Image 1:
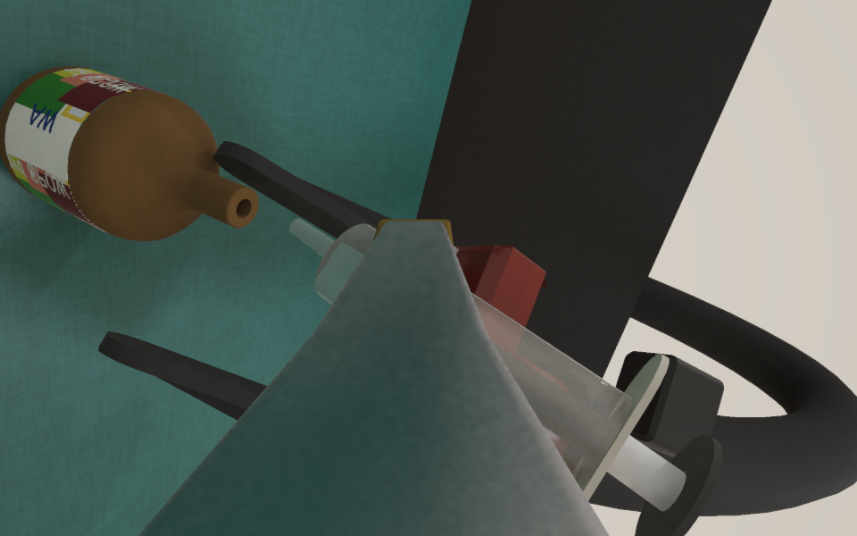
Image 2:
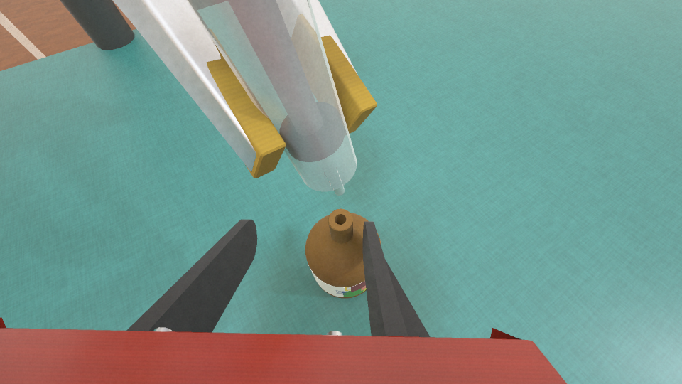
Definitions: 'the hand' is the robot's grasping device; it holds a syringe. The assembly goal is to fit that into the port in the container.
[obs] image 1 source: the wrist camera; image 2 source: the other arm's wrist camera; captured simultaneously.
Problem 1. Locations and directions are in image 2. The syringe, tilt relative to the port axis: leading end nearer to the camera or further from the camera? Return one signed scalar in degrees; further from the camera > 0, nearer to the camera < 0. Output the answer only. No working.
+0.7
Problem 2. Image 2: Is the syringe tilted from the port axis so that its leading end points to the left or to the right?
Right
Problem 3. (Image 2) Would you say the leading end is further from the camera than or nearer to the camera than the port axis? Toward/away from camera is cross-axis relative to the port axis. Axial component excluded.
Further
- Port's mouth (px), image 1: (244, 208)
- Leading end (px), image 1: (295, 225)
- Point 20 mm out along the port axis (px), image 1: (299, 232)
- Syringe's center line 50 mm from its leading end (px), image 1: (447, 332)
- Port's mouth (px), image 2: (340, 219)
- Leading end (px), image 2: (339, 191)
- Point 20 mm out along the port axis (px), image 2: (338, 198)
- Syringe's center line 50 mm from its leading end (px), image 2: (297, 99)
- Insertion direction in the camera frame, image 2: [0.04, 0.53, 0.84]
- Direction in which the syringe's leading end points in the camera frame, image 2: [0.23, 0.50, 0.84]
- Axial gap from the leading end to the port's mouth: 20 mm
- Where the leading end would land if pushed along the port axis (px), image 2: (341, 213)
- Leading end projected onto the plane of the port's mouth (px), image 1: (238, 201)
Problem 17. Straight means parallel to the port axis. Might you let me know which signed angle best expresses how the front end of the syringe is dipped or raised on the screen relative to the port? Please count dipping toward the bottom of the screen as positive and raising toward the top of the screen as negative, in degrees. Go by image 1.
-10.7°
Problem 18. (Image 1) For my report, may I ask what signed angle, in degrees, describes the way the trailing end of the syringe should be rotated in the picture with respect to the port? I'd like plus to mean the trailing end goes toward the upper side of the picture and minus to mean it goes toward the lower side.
+10.7°
